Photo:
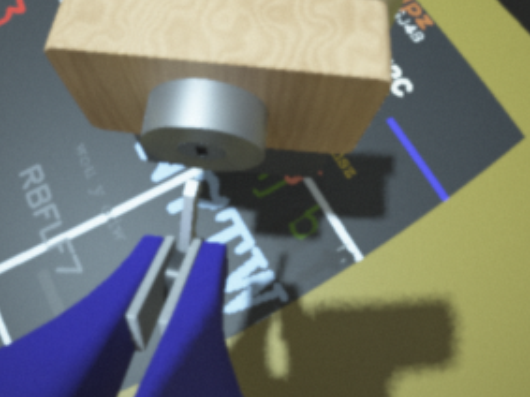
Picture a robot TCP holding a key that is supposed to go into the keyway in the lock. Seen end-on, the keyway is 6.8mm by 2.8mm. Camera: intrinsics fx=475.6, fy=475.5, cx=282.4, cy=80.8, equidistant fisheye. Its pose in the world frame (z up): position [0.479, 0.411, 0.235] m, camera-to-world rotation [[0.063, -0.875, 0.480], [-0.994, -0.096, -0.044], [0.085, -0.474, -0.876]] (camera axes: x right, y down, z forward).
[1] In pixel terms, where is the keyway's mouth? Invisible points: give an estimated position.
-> [201, 151]
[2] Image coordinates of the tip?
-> [193, 179]
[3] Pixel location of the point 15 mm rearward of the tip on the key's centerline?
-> [188, 236]
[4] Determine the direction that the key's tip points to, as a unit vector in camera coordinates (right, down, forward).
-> [0.14, -0.99, -0.08]
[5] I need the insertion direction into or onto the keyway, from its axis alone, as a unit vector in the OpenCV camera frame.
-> [0.06, -0.88, 0.48]
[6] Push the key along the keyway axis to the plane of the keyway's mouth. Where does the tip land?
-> [198, 148]
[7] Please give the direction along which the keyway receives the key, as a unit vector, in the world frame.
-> [1.00, 0.00, 0.00]
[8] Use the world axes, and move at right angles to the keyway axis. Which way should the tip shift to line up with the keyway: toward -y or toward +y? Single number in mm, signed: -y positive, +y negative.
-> +0.8
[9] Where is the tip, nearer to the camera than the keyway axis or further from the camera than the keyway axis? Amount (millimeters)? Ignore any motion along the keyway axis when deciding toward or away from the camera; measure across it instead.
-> nearer, 1.9 mm
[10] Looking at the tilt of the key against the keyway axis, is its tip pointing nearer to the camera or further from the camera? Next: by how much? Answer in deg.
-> nearer, 33.2°
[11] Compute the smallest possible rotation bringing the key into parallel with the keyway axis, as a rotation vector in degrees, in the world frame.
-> [0, 33, 2]
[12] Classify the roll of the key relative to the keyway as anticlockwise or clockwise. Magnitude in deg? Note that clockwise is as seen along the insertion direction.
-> Can't tell exactly from this view: somewhere between 18.0° clockwise and 14.0° anticlockwise. I'd look again from closer, or from another side.
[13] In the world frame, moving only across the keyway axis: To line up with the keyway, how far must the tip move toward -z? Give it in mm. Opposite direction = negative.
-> +2.0
